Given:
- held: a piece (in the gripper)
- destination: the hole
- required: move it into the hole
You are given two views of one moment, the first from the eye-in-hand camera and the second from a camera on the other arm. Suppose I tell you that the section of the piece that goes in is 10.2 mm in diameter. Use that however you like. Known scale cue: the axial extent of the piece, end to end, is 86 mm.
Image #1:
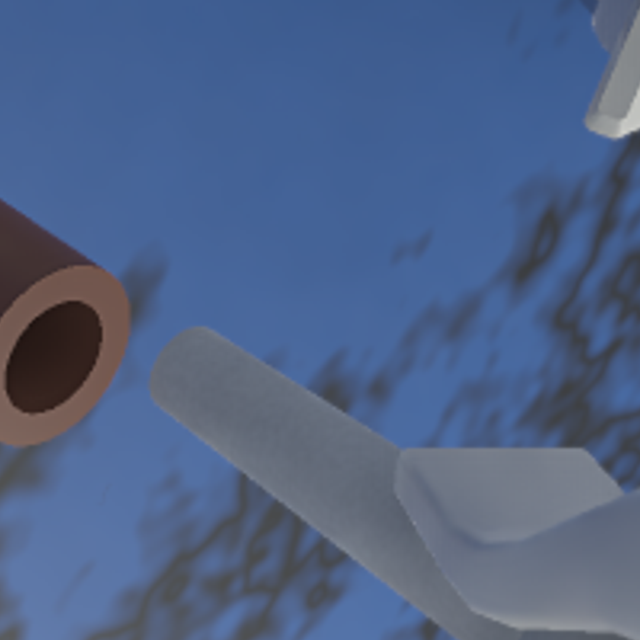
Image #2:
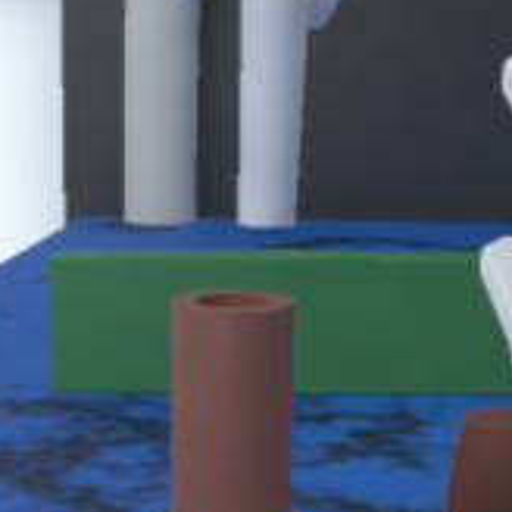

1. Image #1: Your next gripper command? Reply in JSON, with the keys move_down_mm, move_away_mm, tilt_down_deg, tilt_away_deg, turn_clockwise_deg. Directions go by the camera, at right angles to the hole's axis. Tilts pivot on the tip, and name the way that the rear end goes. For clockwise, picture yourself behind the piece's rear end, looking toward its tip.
{"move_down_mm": 6.1, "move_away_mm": -1.4, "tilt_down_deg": 0, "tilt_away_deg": 4, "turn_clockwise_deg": 0}
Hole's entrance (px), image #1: (54, 358)
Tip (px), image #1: (185, 368)
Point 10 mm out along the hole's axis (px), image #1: (121, 408)
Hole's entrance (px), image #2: (233, 300)
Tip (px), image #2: (266, 224)
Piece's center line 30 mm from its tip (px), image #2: (274, 18)
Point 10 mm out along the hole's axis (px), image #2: (233, 235)
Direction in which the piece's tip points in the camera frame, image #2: [-0.03, 0.99, 0.11]
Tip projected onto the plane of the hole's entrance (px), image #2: (265, 306)
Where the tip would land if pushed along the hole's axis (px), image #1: (99, 308)
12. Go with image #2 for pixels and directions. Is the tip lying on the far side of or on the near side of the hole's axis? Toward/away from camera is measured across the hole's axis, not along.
Near side
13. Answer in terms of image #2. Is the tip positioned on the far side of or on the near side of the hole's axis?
Near side
